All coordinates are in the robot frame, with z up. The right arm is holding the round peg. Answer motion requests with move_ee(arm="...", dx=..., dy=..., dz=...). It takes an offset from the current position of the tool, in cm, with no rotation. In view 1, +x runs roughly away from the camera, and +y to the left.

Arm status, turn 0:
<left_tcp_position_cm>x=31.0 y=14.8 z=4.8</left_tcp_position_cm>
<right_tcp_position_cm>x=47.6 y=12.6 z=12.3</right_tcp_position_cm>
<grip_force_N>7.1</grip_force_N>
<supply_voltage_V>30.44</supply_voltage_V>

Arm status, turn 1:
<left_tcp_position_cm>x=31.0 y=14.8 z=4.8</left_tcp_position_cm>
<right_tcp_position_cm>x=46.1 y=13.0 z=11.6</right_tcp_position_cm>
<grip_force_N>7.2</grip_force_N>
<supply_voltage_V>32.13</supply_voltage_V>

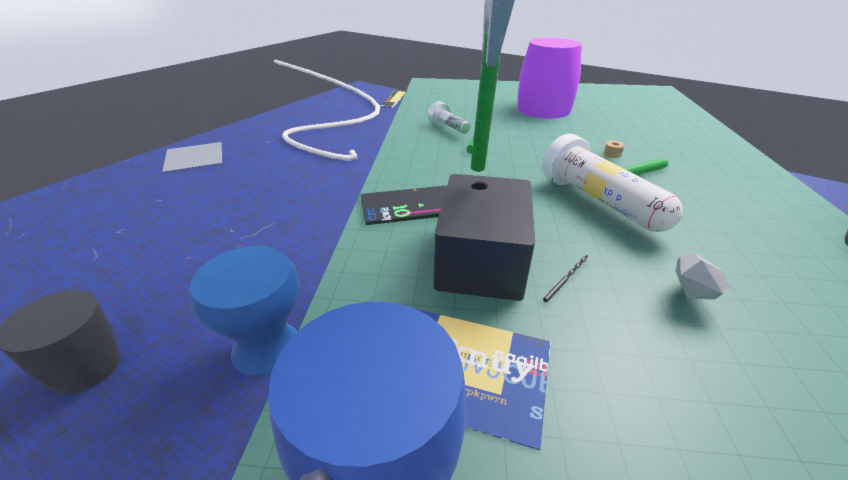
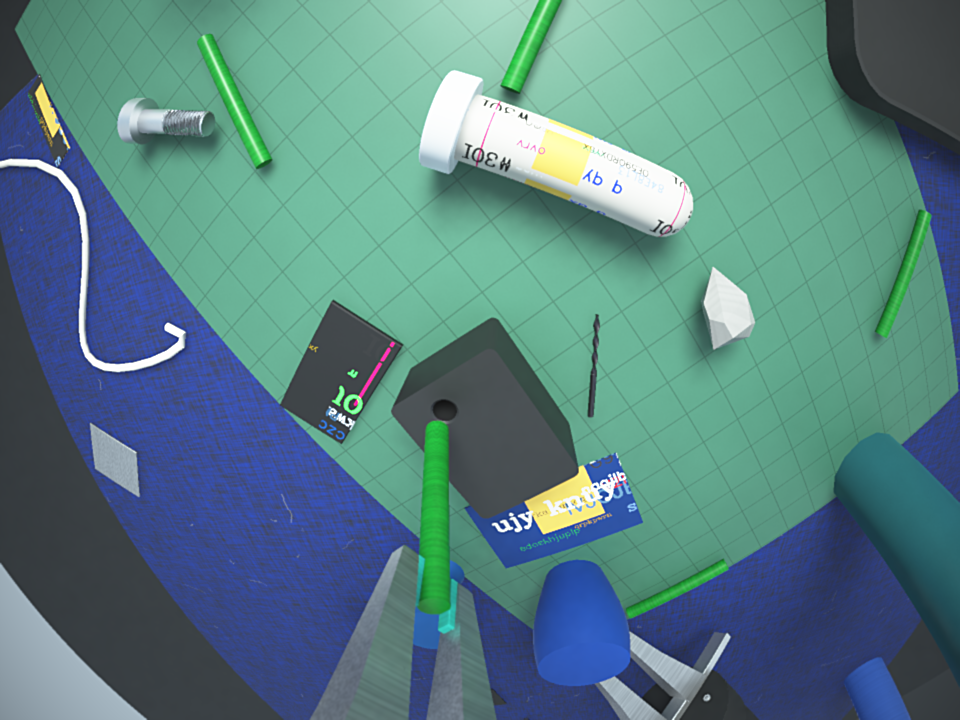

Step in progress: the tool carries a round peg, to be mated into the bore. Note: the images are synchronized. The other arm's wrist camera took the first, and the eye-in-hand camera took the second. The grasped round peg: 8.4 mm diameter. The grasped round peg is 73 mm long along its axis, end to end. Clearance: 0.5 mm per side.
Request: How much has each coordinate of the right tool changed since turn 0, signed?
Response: x=-1.5 y=0.4 z=-0.7

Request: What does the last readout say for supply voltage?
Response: 32.13 V
